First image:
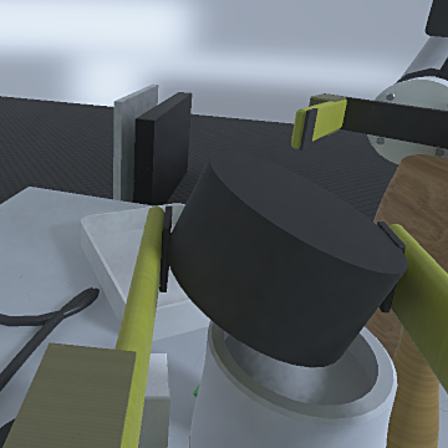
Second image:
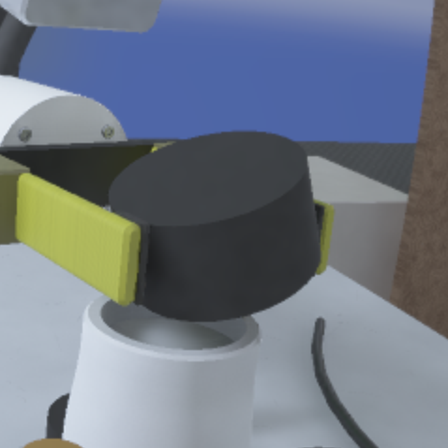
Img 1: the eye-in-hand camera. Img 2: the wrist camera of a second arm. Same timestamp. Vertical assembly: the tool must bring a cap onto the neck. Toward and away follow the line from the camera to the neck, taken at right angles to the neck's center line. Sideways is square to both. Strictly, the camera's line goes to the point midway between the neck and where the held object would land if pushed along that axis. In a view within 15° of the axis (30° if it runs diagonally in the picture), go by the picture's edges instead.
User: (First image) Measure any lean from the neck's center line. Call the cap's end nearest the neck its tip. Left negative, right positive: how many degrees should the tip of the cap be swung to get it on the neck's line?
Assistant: 21°

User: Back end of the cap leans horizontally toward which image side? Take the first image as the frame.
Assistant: Right

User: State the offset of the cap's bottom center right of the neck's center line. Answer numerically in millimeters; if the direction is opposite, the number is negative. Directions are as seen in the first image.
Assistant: -14

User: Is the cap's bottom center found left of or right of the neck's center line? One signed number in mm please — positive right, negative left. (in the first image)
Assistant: -14
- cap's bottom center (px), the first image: [252, 284]
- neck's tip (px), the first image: [297, 342]
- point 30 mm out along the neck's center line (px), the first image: [311, 250]
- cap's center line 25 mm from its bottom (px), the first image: [295, 214]
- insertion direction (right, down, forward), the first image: [-0.03, 0.96, 0.29]
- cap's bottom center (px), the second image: [225, 265]
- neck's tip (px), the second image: [173, 318]
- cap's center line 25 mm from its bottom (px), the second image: [209, 187]
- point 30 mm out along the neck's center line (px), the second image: [186, 217]
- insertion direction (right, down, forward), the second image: [-0.06, 0.96, 0.26]
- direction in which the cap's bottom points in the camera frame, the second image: [0.28, 0.88, 0.39]
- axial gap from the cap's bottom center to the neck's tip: 16 mm
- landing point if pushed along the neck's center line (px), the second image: [218, 316]
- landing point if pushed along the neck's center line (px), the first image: [247, 329]

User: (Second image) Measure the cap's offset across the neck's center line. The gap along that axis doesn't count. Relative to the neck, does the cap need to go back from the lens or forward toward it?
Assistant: Forward toward the lens, 6 mm.

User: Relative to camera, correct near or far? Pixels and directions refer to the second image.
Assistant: Near
